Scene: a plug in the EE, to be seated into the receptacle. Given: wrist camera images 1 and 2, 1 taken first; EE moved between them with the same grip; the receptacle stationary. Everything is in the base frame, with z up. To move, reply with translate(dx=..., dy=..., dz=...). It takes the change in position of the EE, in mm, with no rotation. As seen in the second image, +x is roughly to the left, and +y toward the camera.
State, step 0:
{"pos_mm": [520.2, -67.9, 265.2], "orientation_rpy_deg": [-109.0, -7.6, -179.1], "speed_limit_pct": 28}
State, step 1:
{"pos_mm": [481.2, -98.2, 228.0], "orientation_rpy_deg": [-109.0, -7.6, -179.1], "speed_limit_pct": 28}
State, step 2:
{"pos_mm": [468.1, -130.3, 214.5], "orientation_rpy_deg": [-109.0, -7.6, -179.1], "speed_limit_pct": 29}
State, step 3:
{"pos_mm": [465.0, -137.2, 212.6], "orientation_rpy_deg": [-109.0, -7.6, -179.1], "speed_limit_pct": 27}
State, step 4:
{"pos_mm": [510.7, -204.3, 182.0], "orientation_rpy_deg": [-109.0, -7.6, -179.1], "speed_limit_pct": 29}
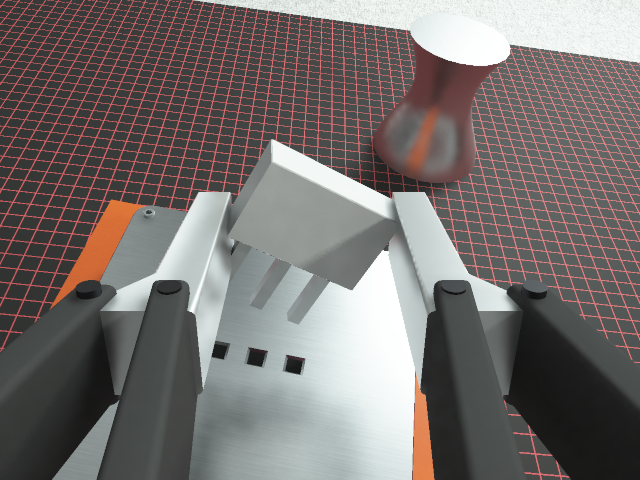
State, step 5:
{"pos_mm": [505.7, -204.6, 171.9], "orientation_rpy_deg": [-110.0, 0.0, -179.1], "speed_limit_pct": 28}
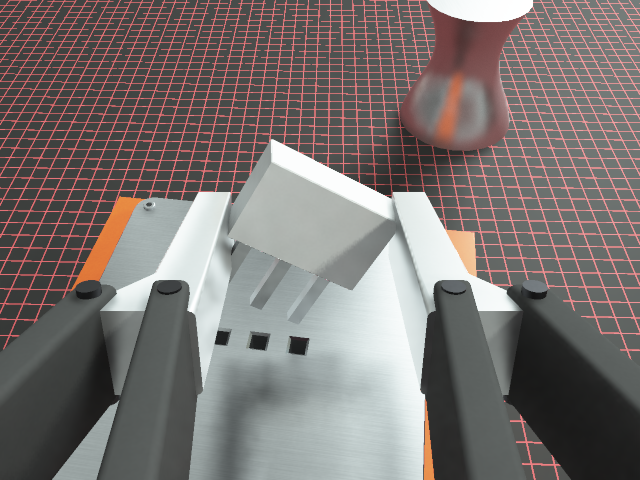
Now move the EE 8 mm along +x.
translate(dx=8.0, dy=0.0, dz=0.0)

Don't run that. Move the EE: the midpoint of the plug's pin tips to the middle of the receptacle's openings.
translate(dx=0.2, dy=1.1, dz=-17.0)

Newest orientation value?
[-110.0, 0.0, -179.1]

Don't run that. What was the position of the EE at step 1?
[481.2, -98.2, 228.0]
